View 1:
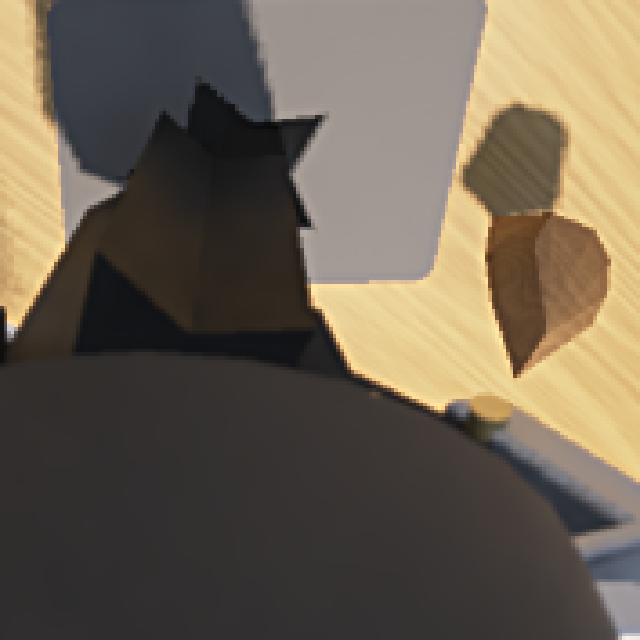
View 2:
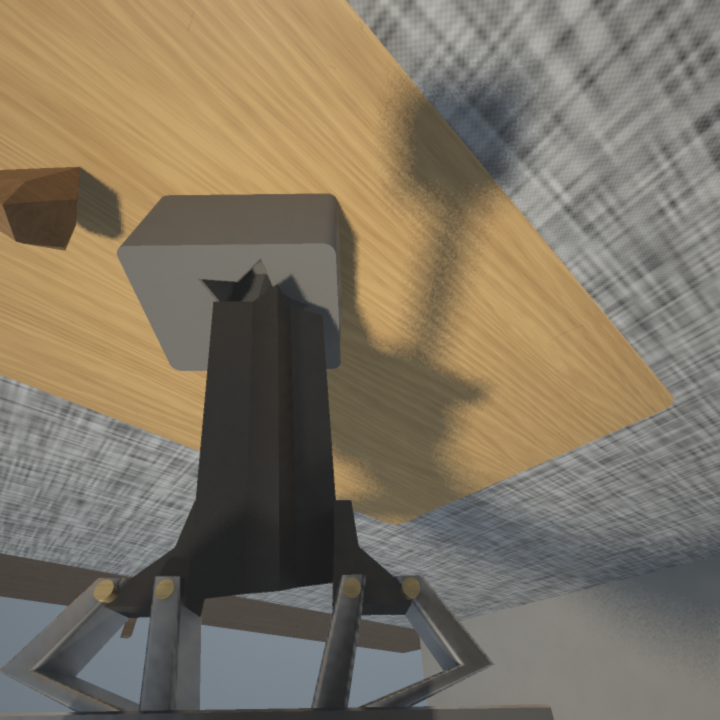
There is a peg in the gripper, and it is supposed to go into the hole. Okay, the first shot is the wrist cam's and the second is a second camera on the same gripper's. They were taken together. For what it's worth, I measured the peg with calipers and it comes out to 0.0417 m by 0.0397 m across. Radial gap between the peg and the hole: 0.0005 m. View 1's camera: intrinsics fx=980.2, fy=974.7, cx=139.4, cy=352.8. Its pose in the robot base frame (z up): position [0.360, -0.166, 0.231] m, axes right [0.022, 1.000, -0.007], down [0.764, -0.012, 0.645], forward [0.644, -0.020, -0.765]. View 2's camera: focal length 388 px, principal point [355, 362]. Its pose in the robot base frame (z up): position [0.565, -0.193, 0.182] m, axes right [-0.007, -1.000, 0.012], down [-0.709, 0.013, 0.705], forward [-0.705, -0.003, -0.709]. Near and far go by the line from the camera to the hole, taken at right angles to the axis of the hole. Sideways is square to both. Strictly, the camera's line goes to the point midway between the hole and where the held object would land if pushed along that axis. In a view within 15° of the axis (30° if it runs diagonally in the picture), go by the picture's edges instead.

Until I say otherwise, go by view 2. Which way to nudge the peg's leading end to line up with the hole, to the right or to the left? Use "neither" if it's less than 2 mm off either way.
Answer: Left
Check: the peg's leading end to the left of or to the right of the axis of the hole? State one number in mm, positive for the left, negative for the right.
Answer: -6.8
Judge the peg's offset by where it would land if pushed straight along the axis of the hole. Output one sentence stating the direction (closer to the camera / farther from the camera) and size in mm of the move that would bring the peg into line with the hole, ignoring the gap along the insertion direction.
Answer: Move it 5.1 mm farther from the camera.
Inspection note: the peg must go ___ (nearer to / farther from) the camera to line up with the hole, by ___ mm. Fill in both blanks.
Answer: Farther from, 5.1 mm
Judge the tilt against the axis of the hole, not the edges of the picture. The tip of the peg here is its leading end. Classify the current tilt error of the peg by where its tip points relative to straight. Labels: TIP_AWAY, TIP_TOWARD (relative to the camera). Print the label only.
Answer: TIP_TOWARD
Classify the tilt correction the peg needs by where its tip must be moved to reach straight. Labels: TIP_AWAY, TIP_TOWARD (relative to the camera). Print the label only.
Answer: TIP_AWAY
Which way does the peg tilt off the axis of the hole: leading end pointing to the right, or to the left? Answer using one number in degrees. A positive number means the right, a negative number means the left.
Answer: -11
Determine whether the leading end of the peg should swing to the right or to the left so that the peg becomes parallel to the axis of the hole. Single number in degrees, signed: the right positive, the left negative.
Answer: 11
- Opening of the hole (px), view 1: [230, 176]
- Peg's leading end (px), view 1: [193, 213]
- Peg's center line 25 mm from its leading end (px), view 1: [186, 248]
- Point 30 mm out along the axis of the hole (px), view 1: [240, 256]
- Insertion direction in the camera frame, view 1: [0.01, -0.64, 0.76]
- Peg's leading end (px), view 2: [267, 318]
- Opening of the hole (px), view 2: [253, 306]
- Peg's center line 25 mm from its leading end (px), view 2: [267, 374]
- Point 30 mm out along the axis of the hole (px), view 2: [239, 355]
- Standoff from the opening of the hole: 11.1 mm
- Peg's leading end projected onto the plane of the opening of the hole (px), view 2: [271, 302]
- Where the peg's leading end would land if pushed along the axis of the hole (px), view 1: [191, 185]
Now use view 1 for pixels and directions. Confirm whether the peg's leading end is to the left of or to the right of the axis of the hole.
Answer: Left
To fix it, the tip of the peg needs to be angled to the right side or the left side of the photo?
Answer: It needs to be angled to the left side.
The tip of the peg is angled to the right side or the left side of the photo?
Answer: It is angled to the right side.
